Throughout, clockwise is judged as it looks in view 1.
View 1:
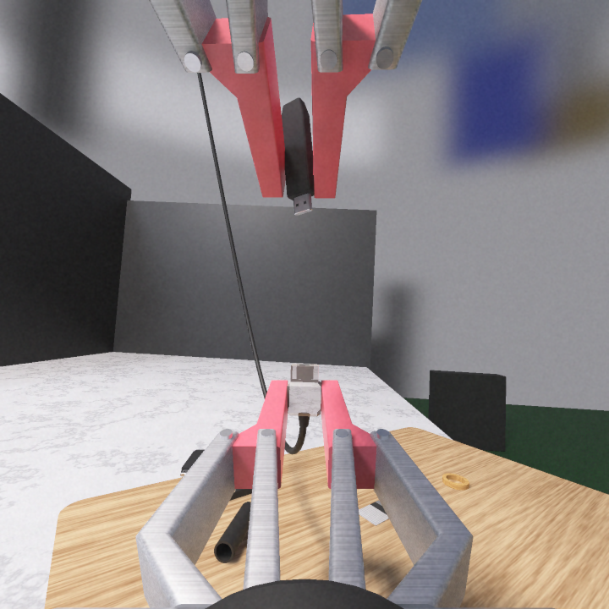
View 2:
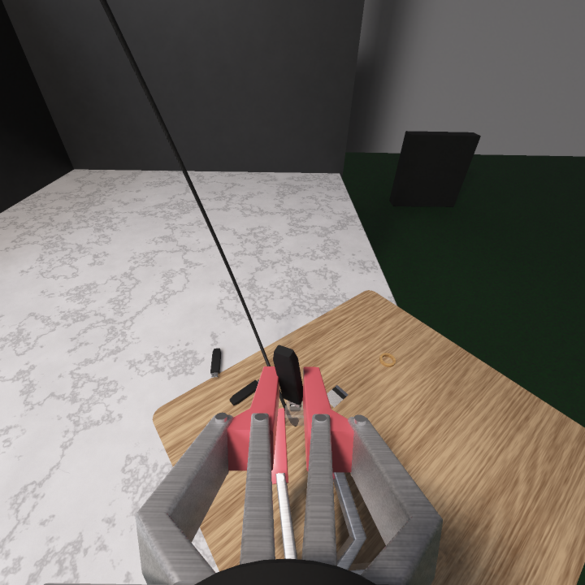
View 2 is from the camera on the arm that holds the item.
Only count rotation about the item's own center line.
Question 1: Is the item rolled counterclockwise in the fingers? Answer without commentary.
yes
